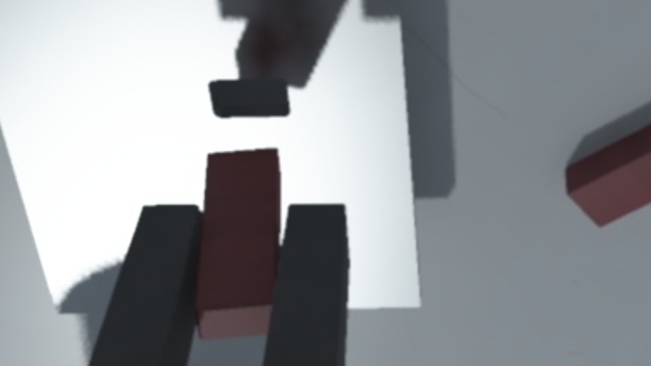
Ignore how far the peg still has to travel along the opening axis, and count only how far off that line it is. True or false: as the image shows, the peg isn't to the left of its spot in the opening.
True
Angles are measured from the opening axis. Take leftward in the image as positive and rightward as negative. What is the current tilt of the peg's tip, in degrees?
6°
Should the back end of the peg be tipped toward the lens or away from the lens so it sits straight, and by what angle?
Away from the lens, 2°
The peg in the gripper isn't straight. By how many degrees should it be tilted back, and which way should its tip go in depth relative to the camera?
2°, tip toward the camera
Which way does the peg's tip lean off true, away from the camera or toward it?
Away
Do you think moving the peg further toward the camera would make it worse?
No
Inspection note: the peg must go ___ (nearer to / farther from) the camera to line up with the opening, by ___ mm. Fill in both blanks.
Nearer to, 4.4 mm
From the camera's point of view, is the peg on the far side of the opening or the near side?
The far side
